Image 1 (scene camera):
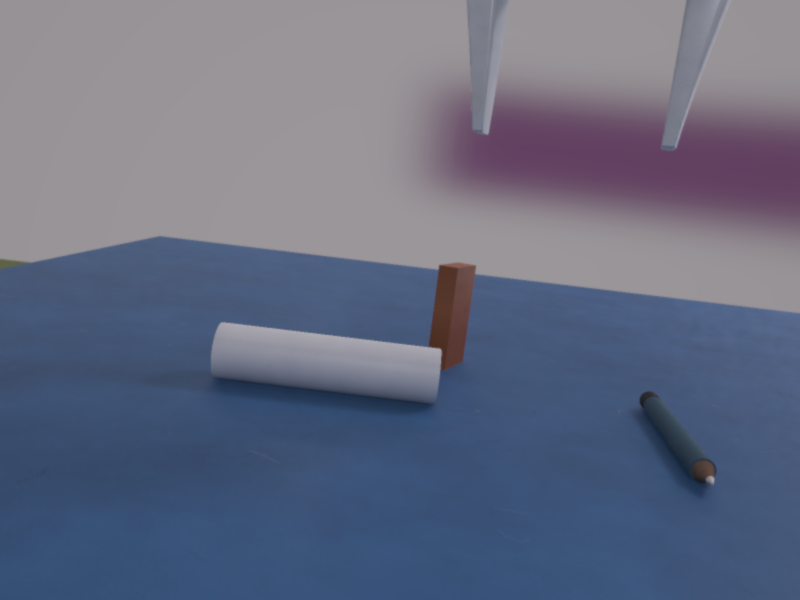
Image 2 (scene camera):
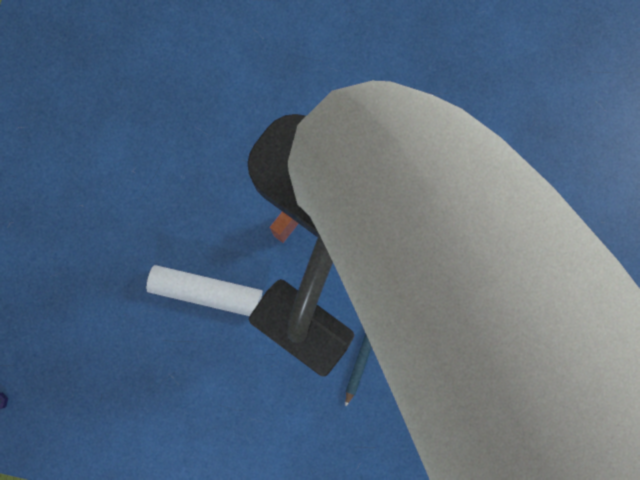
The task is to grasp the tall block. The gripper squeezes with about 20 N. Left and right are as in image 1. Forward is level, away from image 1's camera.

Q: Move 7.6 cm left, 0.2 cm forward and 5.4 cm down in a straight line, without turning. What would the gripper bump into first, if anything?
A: Nothing
